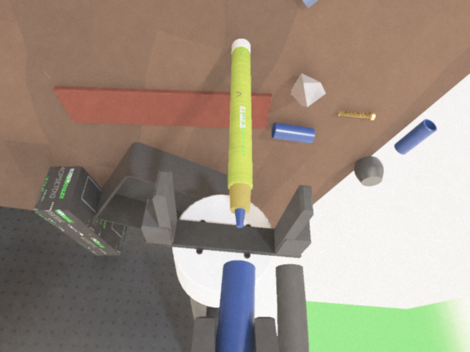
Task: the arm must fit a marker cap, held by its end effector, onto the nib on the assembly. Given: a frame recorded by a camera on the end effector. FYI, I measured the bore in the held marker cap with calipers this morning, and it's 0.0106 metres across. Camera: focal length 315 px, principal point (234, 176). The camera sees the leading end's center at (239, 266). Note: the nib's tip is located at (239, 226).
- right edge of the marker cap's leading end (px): (255, 267)
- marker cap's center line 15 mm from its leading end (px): (237, 305)
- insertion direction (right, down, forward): [0.01, -0.85, 0.53]
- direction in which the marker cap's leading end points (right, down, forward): [0.06, -0.77, 0.64]
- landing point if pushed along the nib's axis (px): (239, 224)
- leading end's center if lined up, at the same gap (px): (239, 268)
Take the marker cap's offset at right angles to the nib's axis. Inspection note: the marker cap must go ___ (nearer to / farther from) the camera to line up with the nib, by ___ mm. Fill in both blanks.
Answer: Farther from, 2 mm
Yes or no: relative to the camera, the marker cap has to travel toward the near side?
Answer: No
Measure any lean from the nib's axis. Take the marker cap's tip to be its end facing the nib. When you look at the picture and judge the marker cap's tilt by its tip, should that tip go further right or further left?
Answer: The tip should go further left.
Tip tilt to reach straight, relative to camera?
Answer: 8° toward the camera.
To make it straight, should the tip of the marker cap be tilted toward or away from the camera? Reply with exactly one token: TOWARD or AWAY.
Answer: TOWARD
